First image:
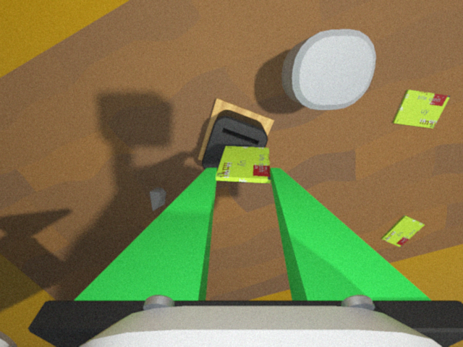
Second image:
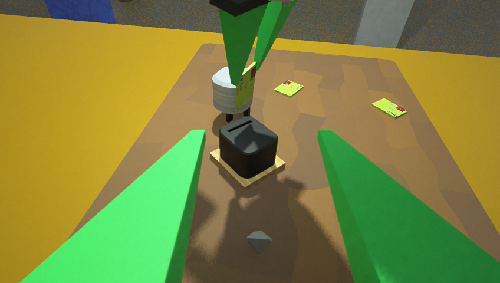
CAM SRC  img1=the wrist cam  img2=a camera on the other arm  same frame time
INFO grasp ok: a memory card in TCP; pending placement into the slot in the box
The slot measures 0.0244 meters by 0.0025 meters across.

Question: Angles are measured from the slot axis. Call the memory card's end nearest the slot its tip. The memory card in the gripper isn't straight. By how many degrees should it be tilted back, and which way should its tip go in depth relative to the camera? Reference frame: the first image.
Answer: 6.6°, tip away from the camera
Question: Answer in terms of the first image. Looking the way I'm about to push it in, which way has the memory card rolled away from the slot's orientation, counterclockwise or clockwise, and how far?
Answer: Counterclockwise, 20.1°.
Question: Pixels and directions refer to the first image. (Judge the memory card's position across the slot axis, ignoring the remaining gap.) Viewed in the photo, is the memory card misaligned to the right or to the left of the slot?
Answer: Right
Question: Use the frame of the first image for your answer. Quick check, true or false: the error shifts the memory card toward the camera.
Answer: False
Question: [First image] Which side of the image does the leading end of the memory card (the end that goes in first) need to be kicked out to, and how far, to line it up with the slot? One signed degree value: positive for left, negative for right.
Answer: 6.3°
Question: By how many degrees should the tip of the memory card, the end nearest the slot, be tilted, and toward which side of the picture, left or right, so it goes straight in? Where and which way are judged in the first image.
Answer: 6.3° to the left
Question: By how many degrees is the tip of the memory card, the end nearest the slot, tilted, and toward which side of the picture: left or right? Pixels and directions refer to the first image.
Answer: 6.3° to the right
